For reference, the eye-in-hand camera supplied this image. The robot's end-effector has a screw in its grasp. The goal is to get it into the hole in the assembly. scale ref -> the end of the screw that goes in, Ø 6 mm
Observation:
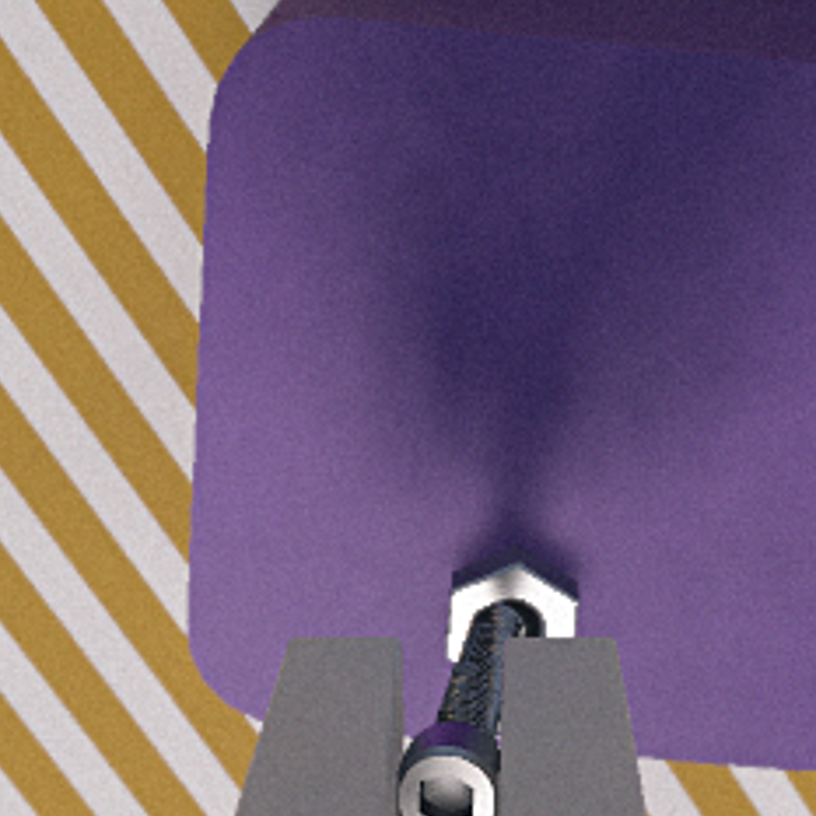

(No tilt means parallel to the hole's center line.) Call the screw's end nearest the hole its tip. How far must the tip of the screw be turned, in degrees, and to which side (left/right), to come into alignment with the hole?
5 degrees, left

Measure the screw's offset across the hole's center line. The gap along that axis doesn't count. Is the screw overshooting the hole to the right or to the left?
left

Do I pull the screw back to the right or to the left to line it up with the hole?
right

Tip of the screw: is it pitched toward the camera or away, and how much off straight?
Away, 5°

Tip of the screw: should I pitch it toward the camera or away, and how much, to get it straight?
Toward, 5°

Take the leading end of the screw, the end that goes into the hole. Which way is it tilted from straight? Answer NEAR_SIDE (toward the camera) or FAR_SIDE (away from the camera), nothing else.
FAR_SIDE

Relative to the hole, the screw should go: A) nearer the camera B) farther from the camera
B

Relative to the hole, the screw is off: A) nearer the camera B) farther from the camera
A
